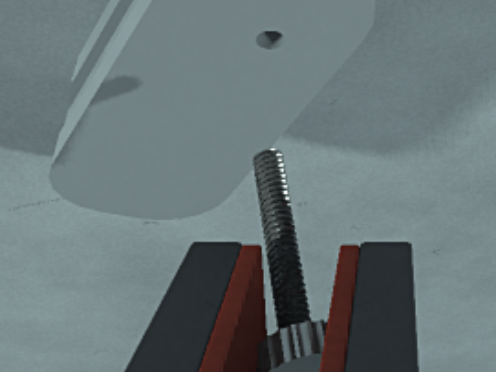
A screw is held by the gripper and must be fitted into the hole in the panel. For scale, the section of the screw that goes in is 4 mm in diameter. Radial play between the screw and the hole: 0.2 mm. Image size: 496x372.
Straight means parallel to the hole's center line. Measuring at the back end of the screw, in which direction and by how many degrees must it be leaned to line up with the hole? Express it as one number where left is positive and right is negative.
+9.2°
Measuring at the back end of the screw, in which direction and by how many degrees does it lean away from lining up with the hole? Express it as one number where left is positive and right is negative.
-9.2°
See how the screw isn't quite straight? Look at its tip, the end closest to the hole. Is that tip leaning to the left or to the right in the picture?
Left
